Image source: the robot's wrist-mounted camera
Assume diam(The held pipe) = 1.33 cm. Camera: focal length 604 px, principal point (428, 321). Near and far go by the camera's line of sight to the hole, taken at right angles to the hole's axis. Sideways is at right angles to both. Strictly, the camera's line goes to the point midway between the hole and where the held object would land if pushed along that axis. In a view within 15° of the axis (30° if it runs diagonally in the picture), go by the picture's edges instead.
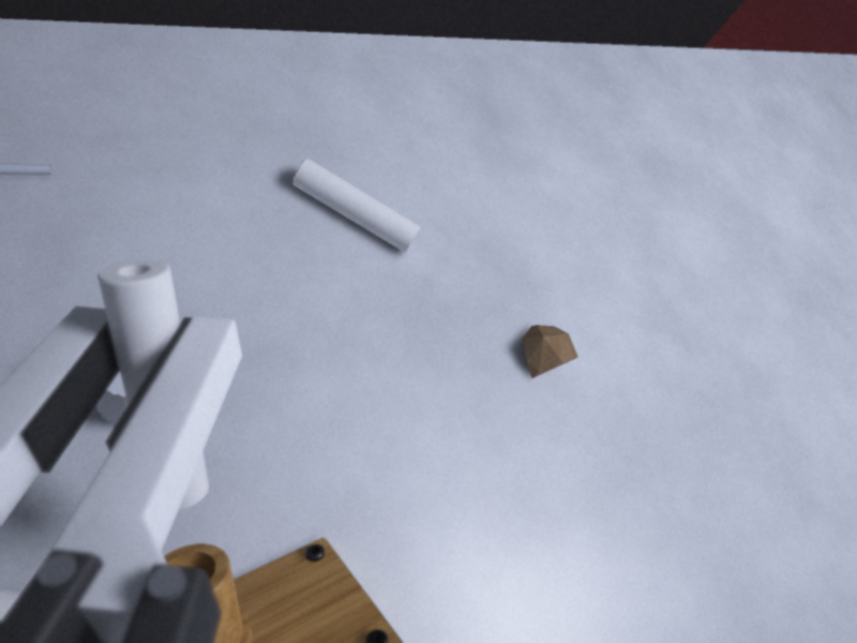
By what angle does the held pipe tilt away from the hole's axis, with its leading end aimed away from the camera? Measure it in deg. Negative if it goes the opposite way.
3

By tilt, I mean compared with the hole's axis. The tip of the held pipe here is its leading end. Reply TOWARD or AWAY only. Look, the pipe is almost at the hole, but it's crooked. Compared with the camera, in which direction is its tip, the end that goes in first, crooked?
AWAY

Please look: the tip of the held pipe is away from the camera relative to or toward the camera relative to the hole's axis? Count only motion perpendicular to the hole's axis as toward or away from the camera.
Away

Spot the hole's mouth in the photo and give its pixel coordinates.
(187, 572)

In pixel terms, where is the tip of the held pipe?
(179, 491)

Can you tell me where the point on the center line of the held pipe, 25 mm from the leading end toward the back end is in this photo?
(162, 404)

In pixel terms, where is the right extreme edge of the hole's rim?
(215, 562)

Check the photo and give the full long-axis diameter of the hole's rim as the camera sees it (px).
61

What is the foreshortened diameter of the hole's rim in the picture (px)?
38

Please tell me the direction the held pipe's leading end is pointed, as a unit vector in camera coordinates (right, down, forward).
[-0.02, 0.90, 0.44]

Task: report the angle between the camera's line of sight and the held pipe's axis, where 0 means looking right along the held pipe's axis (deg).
51

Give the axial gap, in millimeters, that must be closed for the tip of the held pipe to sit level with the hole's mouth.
21.9 mm

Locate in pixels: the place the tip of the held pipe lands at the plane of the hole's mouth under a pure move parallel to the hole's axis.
(194, 559)
